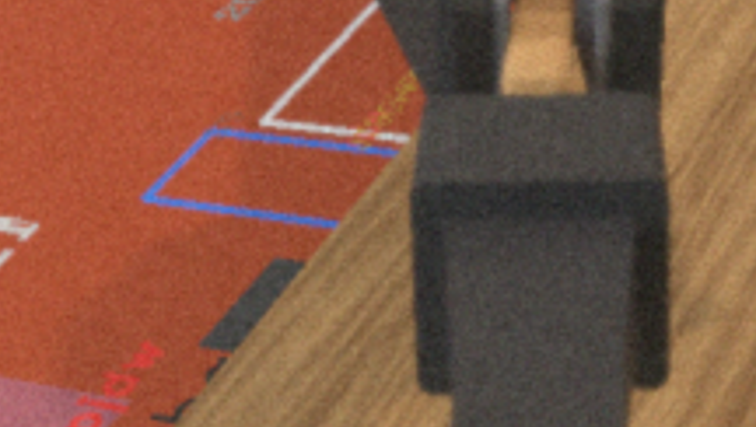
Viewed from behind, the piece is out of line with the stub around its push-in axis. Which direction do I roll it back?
Clockwise
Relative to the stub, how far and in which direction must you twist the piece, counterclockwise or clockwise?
Twist it 2° clockwise.
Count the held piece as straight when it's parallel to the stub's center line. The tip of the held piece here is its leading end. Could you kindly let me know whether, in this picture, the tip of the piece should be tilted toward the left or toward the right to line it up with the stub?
The tip should be tilted toward the right.
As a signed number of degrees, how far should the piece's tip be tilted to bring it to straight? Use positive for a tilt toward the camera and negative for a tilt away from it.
-2°
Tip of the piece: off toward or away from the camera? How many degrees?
Toward, 2°
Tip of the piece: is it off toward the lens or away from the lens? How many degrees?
Toward the lens, 2°
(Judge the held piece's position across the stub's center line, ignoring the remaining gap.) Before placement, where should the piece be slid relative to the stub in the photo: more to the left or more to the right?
It should be slid more to the left.
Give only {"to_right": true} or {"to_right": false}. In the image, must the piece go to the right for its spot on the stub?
{"to_right": false}
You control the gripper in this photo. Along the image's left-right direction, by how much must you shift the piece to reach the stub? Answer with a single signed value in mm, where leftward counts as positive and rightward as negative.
+1 mm
